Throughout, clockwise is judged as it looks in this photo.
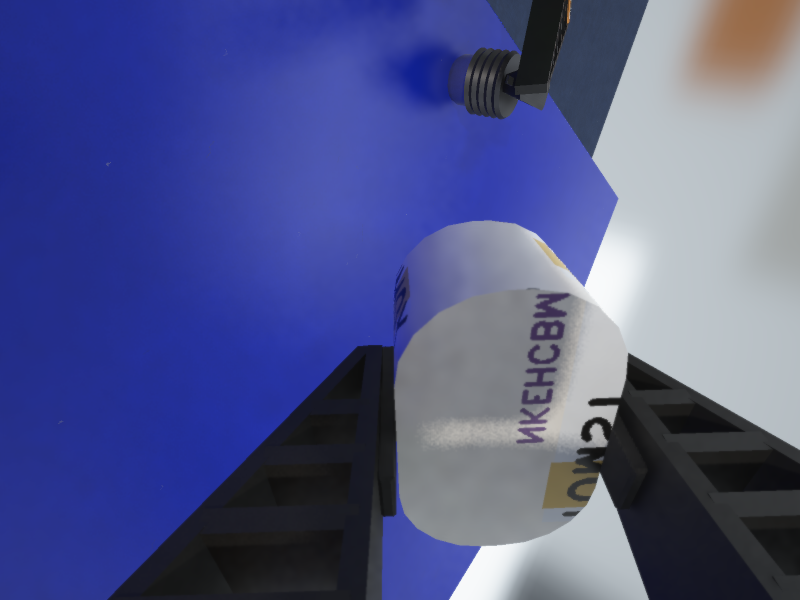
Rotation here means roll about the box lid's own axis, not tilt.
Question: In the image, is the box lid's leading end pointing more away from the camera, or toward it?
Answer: away
